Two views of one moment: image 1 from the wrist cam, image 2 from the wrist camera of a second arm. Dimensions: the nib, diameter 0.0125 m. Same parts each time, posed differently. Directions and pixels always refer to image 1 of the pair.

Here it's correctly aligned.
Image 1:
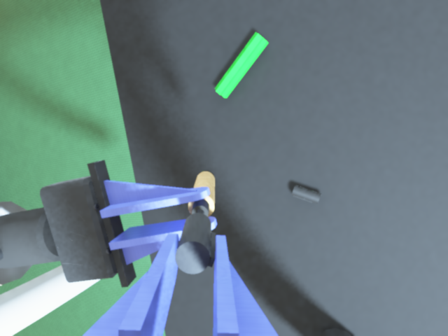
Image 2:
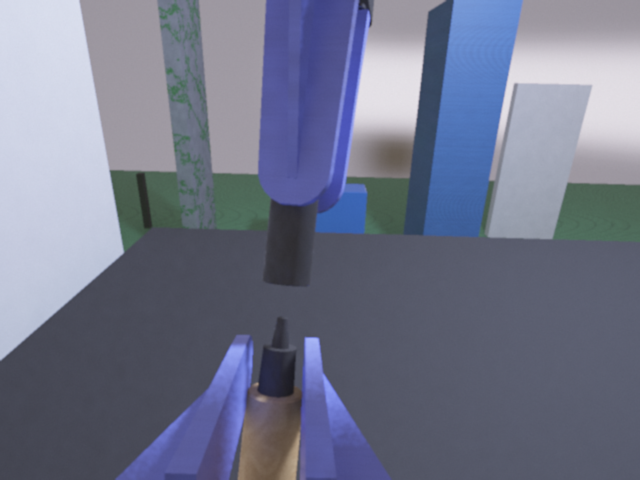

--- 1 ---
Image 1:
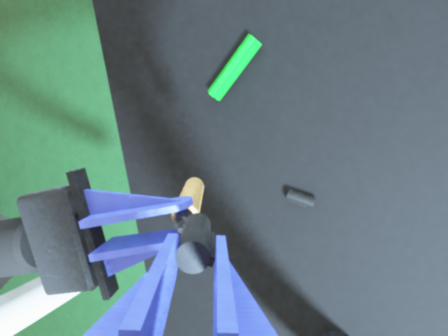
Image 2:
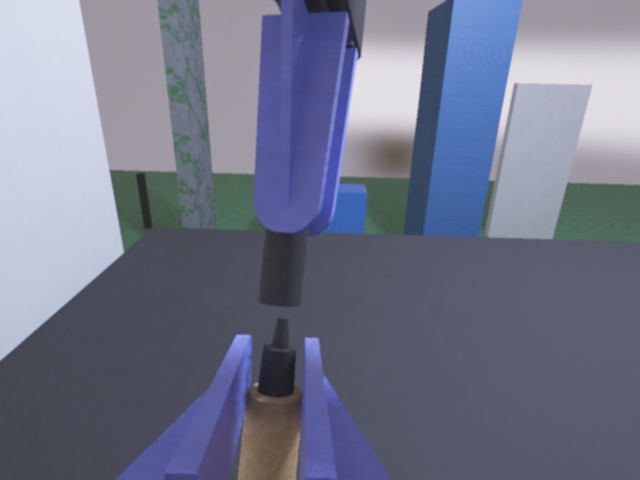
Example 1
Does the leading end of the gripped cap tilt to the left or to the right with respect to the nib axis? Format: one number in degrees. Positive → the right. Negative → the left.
-0.5
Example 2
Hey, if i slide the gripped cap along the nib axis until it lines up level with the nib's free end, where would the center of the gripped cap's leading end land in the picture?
(197, 223)

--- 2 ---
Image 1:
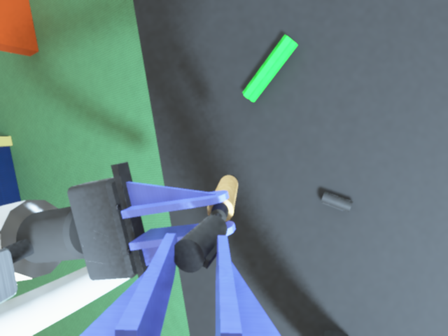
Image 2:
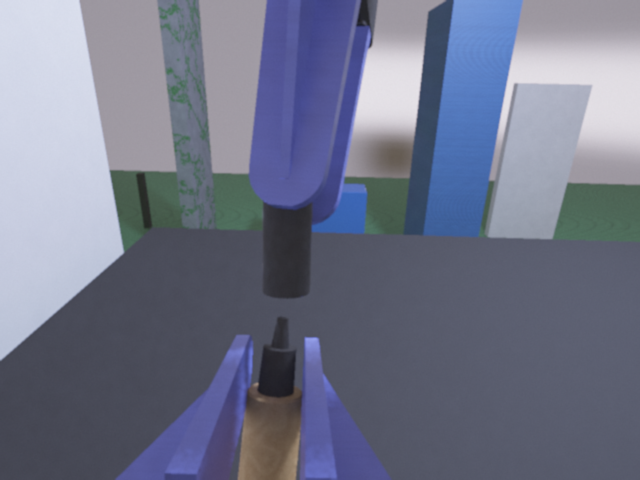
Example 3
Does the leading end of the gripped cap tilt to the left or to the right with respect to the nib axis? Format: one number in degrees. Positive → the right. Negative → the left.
11.2
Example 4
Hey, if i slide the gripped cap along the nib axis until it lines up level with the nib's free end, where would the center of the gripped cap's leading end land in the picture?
(216, 223)

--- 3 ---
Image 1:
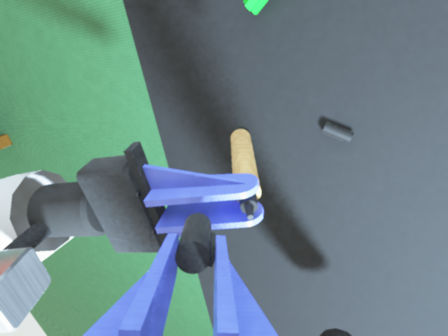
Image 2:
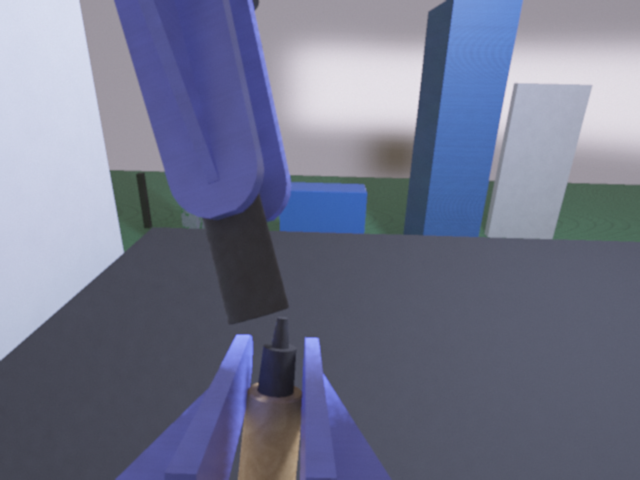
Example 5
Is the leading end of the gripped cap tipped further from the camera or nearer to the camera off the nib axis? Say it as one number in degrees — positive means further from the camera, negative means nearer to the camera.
21.4
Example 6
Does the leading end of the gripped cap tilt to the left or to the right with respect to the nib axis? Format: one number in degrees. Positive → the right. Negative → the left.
-1.5
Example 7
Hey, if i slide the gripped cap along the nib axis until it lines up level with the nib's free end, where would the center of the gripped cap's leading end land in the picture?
(198, 219)

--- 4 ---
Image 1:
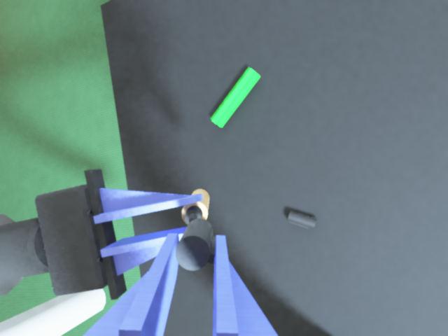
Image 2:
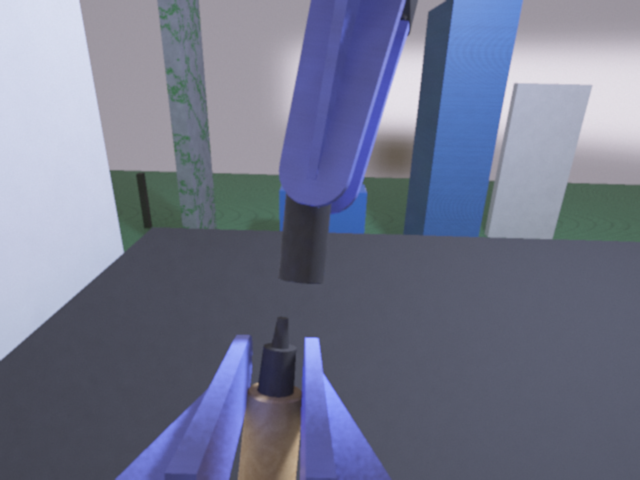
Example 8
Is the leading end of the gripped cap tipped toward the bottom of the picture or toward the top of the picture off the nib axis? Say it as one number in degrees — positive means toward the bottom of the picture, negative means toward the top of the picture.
0.1
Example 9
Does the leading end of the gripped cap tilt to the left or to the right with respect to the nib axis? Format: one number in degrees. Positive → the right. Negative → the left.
1.6
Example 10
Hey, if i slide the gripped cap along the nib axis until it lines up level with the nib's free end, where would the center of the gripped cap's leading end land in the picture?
(200, 226)
